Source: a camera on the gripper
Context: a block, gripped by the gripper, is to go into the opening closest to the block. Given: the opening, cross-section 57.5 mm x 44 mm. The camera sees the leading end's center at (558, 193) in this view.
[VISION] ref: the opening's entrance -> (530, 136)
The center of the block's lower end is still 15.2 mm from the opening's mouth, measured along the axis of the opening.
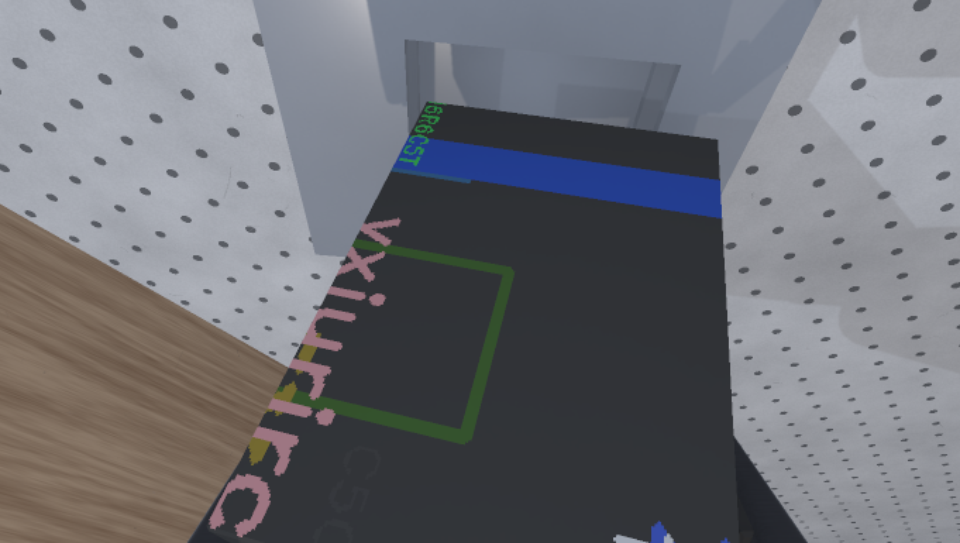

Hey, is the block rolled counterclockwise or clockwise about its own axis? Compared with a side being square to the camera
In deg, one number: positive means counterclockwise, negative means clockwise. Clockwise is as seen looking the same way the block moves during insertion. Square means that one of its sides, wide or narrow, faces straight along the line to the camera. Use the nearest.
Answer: 4.6
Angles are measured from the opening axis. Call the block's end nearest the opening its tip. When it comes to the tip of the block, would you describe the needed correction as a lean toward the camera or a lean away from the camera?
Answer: Away
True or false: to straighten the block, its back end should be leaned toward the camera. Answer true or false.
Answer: true
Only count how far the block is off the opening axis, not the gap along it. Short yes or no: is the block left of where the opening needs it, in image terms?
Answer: No
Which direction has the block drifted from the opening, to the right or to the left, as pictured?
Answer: It has drifted to the right.
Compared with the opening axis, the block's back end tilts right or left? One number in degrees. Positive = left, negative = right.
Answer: 11.1
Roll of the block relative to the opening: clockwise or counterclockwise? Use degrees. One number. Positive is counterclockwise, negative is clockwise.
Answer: 5.2
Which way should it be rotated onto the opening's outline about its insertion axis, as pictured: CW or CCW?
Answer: CW
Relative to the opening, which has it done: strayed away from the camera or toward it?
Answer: away
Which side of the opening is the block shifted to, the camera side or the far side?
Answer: The far side, 4.3 mm.
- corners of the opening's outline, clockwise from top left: (404, 39), (681, 64), (628, 212), (411, 193)
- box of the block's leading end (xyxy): [427, 100, 717, 272]
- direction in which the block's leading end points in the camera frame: [0.23, -0.73, 0.65]
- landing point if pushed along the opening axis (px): (556, 150)
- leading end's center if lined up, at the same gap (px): (530, 180)
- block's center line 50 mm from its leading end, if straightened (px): (571, 417)
